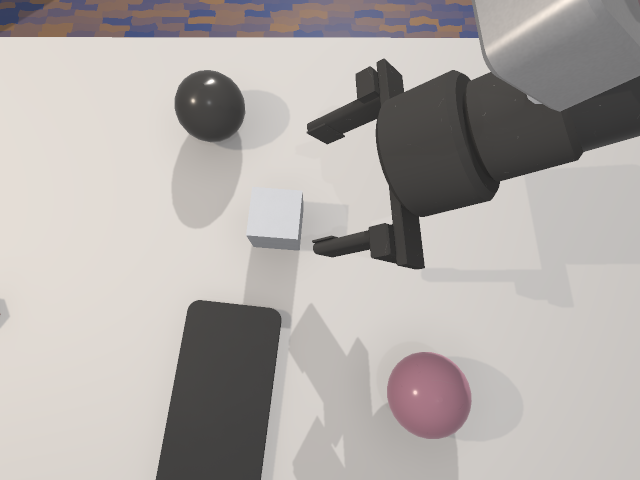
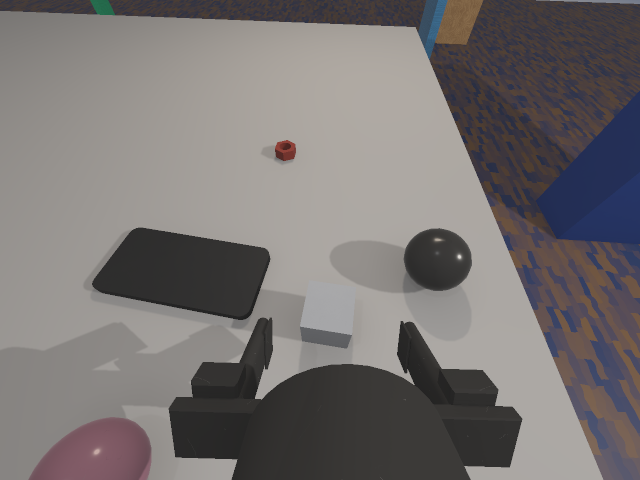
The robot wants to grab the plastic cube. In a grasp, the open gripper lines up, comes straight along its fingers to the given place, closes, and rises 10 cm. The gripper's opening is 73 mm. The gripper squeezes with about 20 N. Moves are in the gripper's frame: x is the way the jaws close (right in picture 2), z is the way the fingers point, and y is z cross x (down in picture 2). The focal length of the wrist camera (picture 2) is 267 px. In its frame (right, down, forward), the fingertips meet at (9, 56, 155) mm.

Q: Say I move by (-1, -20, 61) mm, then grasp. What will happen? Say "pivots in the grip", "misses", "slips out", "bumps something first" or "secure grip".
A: misses

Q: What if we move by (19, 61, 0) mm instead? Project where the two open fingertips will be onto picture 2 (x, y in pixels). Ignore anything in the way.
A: (304, 420) and (419, 423)

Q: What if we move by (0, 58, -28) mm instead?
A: (264, 461) and (402, 465)
